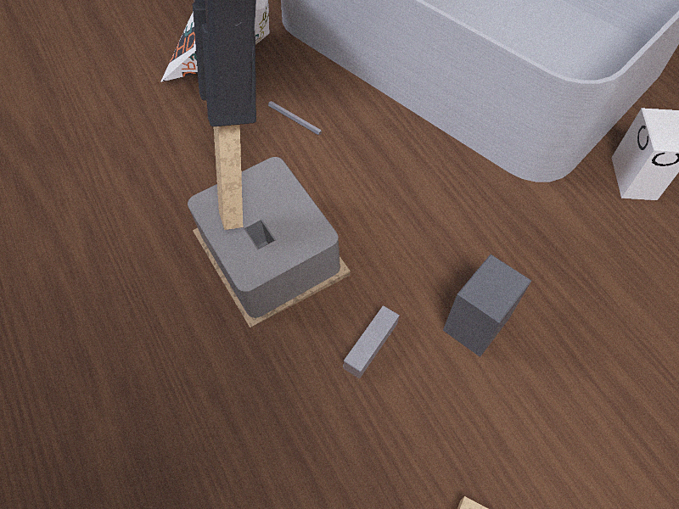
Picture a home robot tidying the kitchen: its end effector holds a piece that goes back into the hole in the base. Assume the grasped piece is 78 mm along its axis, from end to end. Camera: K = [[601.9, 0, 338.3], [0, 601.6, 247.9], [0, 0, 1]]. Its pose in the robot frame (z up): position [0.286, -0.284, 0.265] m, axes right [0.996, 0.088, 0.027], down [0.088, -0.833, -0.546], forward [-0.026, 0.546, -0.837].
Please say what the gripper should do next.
Tilt the piece's back end 12° left and 16° towards the camera, pivoting on its tip. Roll it 13° counterclockwise, as seen from its back end. Shift the piece 11 mm right and 5 mm towards the camera. Then guide it straight in.
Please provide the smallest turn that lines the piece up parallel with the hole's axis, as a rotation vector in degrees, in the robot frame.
[19, -5, 1]
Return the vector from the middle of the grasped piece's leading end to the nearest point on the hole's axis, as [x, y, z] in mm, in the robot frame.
[11.8, -0.5, 0.7]
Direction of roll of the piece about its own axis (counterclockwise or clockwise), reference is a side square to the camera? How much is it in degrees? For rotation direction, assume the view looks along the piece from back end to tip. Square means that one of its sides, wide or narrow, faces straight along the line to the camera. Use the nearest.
Counterclockwise, 9°
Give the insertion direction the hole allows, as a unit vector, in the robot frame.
[0.06, 0.04, -1.00]
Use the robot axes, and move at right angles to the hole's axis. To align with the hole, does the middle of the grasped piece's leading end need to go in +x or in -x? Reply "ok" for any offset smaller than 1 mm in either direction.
+x
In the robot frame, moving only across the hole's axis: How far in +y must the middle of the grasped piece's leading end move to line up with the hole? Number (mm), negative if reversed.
0
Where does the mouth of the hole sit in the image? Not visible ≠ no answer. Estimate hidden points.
[259, 233]
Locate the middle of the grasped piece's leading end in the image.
[230, 219]
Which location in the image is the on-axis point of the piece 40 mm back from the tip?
[227, 143]
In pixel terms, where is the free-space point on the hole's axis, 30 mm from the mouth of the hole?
[248, 196]
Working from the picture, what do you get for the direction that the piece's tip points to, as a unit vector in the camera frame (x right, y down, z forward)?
[-0.08, 0.76, 0.64]
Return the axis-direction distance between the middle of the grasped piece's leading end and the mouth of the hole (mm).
10 mm
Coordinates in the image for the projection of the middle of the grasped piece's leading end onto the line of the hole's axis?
[256, 221]
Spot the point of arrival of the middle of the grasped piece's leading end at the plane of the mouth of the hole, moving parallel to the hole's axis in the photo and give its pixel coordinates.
[234, 231]
